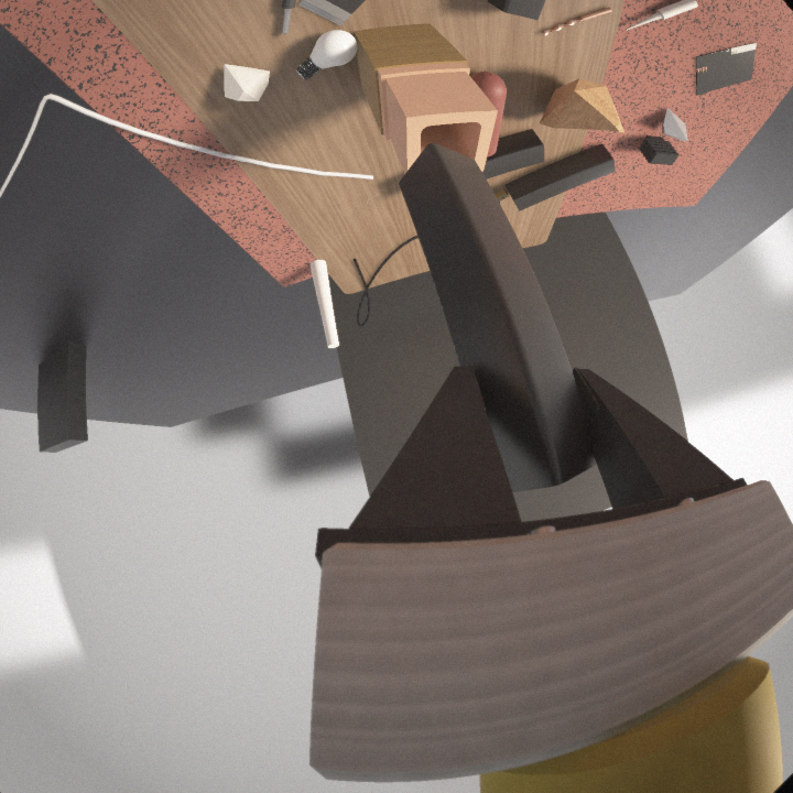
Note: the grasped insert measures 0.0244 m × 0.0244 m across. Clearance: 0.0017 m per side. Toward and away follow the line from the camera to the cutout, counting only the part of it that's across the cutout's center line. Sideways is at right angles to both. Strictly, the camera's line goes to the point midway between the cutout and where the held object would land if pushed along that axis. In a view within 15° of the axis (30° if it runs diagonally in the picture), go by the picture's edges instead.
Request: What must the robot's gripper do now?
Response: Tilt the grasped insert's tail end 3 degrees away from the viewer, pivoting on its tip. Twist it 33 degrees anticlockwise, as seen from its tail end. Shift the grasped insert 10.0 mm to the right and 12.1 mm away from the viewer. Then push it straight in.
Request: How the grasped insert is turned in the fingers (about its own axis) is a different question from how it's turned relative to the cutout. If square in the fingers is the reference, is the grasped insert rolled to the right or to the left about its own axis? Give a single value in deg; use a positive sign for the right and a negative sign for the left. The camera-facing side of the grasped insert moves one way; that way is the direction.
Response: 28
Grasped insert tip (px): (437, 172)
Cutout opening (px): (449, 146)
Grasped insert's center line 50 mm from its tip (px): (482, 273)
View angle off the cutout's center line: 45 degrees
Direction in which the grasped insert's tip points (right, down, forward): [-0.22, -0.95, 0.22]
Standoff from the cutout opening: 23.7 mm
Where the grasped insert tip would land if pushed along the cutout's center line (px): (420, 138)
